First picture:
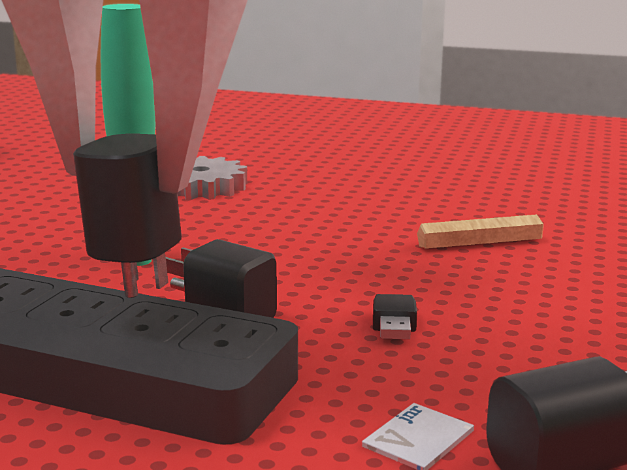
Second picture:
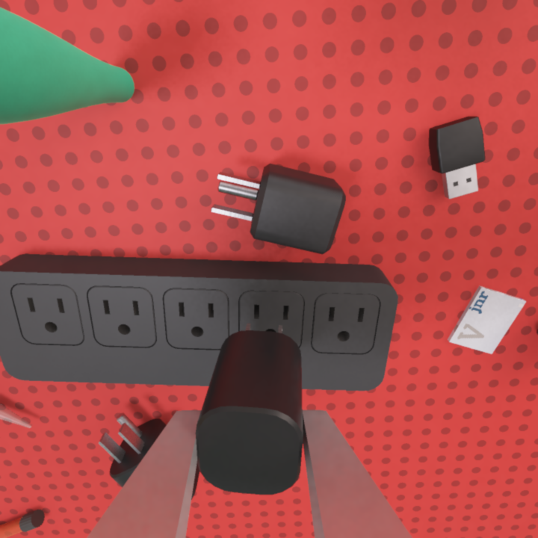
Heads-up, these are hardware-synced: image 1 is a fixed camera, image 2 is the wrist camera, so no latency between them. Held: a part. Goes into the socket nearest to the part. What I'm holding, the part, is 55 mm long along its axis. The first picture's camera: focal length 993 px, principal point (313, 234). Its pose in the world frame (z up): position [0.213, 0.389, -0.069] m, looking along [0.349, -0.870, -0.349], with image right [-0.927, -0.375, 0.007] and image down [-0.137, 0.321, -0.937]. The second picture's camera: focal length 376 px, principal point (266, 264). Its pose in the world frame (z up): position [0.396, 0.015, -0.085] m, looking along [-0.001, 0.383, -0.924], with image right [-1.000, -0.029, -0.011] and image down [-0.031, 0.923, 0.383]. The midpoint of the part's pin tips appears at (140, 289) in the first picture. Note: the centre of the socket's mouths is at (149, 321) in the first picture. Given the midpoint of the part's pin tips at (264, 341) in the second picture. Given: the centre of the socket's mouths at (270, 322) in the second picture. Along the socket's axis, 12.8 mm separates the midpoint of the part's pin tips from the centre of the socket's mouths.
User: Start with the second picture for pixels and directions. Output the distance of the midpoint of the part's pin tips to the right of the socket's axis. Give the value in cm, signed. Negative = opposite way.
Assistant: -0.26
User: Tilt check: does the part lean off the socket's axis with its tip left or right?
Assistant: Right
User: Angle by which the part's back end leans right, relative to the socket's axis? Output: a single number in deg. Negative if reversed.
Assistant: -4
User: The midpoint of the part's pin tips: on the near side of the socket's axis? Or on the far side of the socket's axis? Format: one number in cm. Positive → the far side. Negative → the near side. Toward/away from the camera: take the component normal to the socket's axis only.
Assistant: +0.11
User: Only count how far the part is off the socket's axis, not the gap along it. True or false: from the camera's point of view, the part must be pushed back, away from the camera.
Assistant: False
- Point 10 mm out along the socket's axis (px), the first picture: (148, 296)
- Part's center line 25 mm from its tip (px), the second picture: (258, 382)
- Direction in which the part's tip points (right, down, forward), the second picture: [0.07, -0.38, 0.92]
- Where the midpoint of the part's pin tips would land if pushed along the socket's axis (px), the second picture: (264, 324)
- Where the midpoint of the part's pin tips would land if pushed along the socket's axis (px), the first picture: (142, 321)
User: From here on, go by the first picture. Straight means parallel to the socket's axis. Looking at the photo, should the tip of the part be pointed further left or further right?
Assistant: It should be pointed further left.
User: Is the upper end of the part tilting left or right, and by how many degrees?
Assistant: Left, 3 degrees
